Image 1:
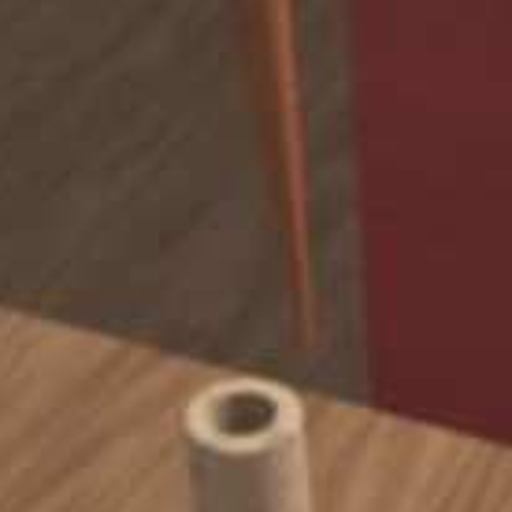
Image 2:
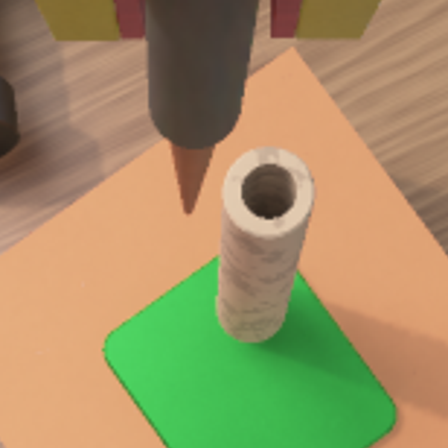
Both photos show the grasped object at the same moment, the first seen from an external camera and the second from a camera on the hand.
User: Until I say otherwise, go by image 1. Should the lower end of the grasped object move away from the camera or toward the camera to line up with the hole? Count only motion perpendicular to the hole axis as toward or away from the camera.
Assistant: toward

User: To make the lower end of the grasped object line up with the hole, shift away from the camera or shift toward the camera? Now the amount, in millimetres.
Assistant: toward, 9.5 mm

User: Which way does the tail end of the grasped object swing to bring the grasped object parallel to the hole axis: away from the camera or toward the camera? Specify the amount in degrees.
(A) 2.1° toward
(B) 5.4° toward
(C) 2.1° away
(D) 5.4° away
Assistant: A

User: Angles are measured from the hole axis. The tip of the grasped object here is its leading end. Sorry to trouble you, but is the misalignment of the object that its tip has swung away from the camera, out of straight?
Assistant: No

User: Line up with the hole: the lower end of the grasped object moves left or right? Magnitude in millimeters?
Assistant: left, 8.3 mm

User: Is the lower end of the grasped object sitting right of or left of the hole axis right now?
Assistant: right
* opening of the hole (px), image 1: (242, 413)
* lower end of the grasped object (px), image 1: (305, 340)
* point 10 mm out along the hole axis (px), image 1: (234, 344)
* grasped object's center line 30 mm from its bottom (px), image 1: (272, 115)
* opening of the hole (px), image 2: (269, 191)
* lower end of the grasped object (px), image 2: (188, 209)
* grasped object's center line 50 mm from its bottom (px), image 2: (195, 106)
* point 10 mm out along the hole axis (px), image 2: (272, 169)
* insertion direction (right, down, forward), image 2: [0.04, 0.06, 1.00]
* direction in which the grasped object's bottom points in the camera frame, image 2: [0.01, 0.00, 1.00]
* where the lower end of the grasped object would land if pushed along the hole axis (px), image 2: (188, 214)
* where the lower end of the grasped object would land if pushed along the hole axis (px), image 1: (307, 358)
